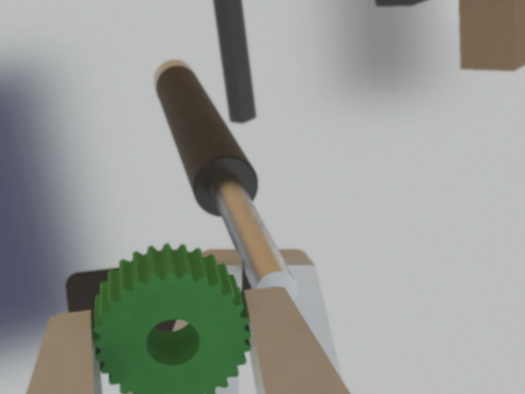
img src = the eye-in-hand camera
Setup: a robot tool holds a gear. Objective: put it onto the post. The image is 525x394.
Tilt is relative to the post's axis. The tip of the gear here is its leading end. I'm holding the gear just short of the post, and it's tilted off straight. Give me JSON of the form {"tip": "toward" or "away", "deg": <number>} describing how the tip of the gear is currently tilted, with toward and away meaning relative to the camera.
{"tip": "toward", "deg": 2}
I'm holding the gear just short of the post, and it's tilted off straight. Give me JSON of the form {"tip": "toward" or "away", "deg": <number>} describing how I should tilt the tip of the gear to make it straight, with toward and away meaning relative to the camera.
{"tip": "away", "deg": 2}
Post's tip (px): (276, 291)
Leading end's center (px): (168, 310)
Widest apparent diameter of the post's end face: 43 px
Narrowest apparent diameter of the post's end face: 37 px
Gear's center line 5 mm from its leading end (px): (171, 329)
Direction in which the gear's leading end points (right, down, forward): [-0.07, -0.42, 0.91]
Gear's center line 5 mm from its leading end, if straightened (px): (172, 327)
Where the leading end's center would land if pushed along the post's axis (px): (167, 302)
